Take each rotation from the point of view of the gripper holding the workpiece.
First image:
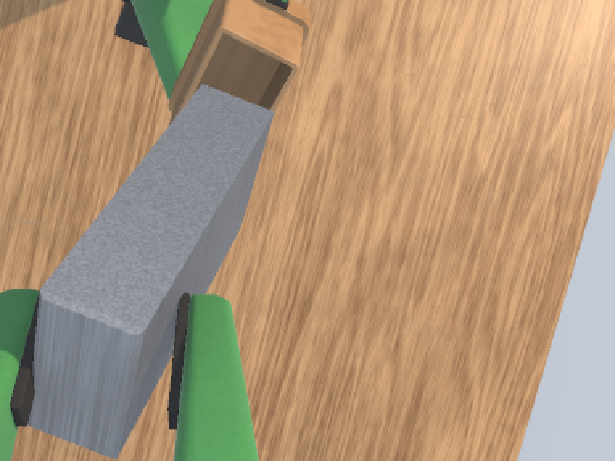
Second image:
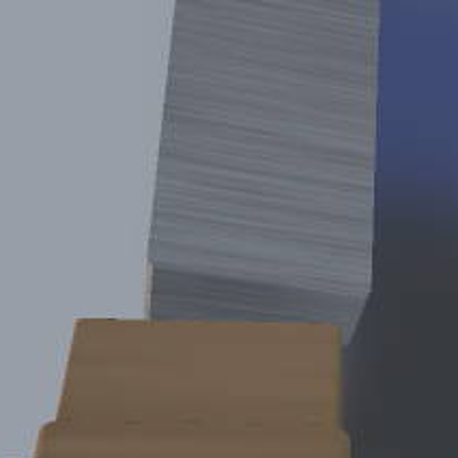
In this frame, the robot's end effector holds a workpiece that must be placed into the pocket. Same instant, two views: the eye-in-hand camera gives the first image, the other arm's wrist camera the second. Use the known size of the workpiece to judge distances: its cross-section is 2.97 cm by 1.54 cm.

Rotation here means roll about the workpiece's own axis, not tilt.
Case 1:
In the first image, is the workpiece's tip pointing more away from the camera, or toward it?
Away
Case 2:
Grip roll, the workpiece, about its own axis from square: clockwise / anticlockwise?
Clockwise
